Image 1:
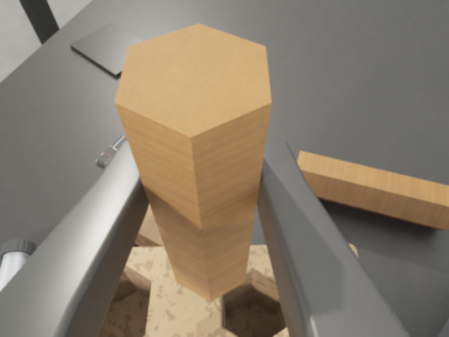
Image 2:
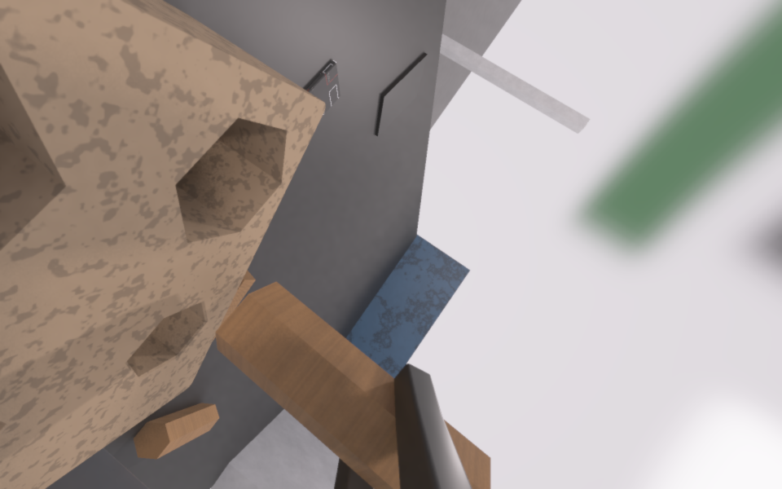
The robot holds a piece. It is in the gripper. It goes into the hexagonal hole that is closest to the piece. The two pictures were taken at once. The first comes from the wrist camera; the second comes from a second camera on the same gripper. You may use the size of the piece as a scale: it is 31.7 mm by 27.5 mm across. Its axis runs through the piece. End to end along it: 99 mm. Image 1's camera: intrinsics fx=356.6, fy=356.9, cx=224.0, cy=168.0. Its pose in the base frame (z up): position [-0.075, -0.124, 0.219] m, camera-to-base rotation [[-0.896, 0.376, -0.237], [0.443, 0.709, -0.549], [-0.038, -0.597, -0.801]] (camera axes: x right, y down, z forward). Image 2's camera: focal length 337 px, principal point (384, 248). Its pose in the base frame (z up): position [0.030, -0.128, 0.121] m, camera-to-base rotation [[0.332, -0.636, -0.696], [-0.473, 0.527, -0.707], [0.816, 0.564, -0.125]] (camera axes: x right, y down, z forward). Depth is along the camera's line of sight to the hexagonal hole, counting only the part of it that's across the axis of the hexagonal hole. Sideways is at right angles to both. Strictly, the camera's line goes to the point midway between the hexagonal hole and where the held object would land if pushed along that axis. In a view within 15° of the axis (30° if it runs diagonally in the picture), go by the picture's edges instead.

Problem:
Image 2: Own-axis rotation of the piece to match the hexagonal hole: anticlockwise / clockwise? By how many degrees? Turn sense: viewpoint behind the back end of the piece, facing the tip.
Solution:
0°
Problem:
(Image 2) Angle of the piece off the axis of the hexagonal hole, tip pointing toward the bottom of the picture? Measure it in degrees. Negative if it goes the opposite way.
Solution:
-3
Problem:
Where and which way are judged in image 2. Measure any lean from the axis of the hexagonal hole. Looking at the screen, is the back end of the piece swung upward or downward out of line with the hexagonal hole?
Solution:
downward
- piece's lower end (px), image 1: (211, 262)
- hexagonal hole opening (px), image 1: (254, 305)
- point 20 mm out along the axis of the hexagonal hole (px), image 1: (255, 290)
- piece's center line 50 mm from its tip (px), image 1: (206, 202)
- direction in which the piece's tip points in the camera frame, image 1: [0.00, 0.58, 0.82]
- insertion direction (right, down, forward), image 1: [0.04, 0.60, 0.80]
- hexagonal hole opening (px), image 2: (171, 339)
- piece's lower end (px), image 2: (247, 314)
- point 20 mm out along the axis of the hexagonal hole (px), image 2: (213, 373)
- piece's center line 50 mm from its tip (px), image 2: (351, 403)
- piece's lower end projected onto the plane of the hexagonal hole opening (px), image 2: (216, 290)
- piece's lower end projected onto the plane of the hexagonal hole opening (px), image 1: (213, 276)
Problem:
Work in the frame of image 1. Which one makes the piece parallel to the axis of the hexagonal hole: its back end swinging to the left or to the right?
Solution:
left
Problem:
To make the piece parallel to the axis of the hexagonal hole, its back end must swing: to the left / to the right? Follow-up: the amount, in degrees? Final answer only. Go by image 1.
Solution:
left, 2°
